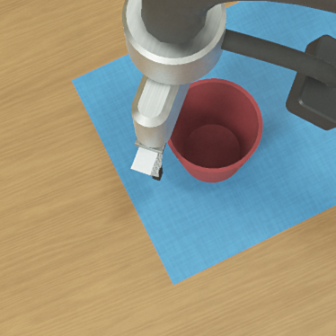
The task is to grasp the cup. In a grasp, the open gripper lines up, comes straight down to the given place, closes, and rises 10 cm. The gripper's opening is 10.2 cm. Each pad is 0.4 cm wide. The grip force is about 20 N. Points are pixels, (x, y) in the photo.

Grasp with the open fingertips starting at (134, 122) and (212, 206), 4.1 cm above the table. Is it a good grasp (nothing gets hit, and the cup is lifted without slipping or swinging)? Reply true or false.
false
